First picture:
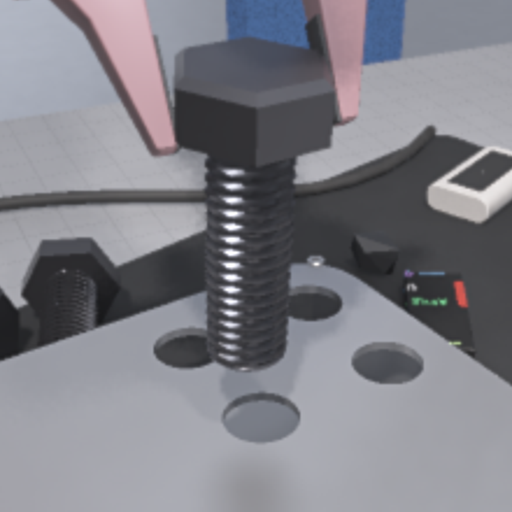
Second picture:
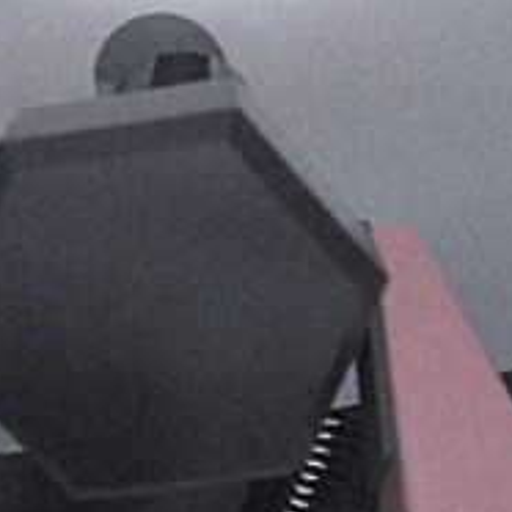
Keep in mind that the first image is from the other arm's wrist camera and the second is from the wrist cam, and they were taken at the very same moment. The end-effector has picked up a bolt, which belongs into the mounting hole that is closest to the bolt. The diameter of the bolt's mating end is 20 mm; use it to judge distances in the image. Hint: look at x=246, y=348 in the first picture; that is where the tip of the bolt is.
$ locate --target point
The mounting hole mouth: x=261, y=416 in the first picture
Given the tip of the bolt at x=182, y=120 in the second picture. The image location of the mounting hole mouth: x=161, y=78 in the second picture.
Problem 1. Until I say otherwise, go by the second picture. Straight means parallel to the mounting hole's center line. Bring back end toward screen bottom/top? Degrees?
Toward screen bottom, 2°
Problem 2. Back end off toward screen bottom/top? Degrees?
Toward screen top, 2°
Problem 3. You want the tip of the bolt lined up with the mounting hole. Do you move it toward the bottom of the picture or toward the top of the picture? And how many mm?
up, 1 mm
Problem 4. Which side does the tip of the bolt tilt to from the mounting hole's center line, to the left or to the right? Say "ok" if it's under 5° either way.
ok
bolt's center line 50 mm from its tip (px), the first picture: x=250, y=160
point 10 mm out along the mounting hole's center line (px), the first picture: x=260, y=386
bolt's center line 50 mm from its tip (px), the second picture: x=164, y=239
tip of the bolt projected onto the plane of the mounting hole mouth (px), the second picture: x=183, y=82
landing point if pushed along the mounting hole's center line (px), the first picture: x=248, y=418
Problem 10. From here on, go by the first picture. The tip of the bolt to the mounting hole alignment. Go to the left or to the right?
right
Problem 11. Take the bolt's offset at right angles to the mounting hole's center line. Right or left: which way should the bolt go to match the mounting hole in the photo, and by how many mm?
Right, 3 mm
